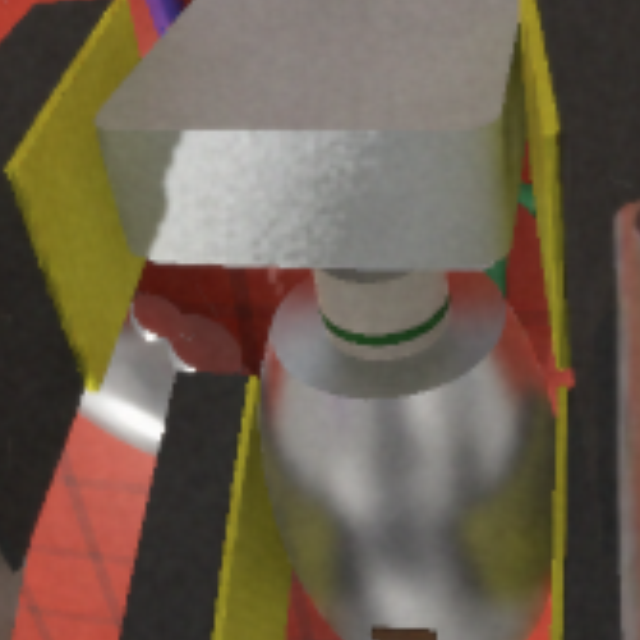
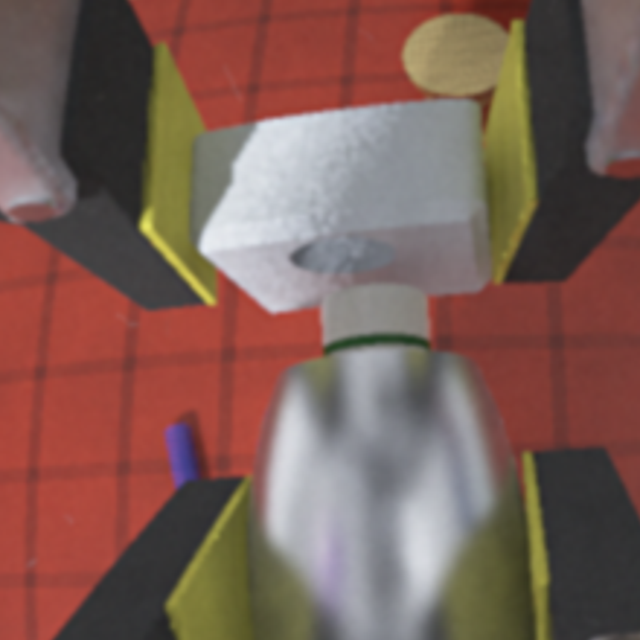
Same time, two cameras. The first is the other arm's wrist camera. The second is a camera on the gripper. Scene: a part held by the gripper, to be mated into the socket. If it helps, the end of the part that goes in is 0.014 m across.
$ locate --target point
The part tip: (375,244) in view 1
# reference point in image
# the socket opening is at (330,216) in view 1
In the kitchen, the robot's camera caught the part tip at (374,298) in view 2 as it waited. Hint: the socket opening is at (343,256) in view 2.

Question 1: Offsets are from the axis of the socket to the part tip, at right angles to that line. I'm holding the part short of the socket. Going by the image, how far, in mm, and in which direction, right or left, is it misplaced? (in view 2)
3.9 mm, right
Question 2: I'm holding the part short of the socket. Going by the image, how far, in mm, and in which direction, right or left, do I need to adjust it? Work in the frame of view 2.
3.9 mm, left
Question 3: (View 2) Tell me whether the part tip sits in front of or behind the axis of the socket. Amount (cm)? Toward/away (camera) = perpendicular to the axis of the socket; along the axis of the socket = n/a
behind, 0.23 cm
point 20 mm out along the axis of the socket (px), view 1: (358,365)
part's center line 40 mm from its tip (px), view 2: (393,603)
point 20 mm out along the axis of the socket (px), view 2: (349,406)
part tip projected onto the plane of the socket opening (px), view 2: (373,260)
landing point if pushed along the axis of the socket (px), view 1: (368,201)
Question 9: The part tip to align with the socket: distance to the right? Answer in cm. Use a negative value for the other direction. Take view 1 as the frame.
-0.41
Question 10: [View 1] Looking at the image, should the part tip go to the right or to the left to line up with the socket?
left
